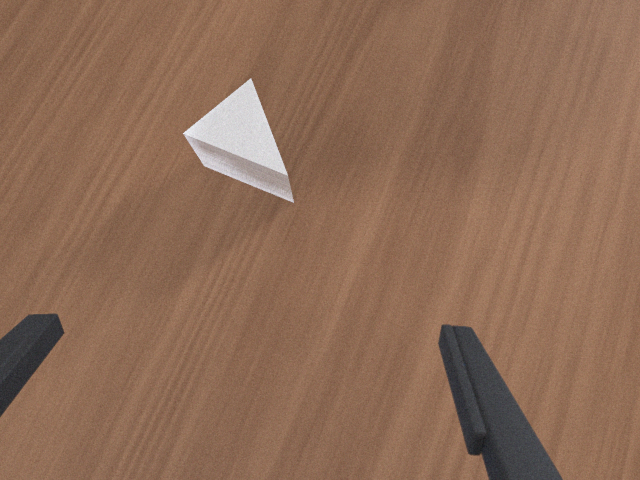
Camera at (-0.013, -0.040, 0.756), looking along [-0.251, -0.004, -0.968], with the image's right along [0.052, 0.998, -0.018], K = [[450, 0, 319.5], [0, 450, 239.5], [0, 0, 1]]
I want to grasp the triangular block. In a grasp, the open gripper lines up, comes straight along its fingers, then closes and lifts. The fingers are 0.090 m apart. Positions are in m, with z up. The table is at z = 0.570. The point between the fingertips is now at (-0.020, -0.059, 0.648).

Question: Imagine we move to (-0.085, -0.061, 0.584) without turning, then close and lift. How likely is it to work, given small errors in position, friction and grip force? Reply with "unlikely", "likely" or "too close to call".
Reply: likely

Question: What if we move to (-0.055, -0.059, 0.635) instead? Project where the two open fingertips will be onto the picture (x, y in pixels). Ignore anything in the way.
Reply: (98, 201) and (413, 208)

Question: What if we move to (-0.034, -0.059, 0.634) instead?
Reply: (95, 276) and (421, 284)

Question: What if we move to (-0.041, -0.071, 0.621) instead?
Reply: (78, 264) and (369, 271)
